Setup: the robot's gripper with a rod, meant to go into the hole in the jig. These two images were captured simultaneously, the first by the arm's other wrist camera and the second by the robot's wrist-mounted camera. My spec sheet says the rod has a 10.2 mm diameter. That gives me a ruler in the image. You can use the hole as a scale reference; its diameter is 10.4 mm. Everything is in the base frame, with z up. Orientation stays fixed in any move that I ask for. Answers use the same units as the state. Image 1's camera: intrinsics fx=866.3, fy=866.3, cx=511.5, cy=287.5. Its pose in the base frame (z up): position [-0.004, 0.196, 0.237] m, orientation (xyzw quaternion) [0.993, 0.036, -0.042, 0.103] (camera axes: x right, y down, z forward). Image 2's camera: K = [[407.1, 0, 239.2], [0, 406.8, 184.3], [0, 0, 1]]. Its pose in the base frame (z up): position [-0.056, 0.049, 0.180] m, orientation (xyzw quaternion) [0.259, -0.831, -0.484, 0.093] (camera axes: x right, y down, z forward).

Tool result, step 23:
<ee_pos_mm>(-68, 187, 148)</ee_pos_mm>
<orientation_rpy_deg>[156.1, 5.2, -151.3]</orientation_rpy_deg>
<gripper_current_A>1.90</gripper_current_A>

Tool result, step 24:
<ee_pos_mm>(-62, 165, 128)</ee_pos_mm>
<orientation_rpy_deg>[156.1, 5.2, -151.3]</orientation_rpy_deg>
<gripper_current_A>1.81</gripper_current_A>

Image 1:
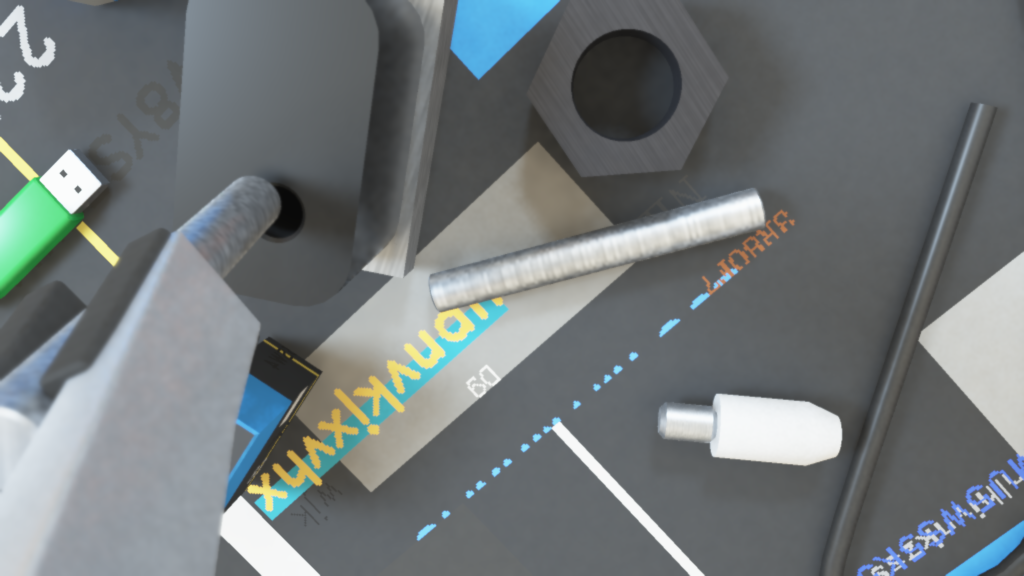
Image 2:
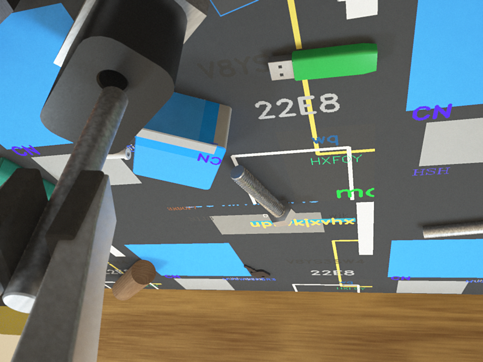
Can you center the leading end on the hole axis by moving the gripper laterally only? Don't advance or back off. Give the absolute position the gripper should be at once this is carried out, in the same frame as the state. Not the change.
(-59, 162, 128)

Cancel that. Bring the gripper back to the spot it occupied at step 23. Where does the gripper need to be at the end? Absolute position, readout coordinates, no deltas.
(-68, 187, 148)
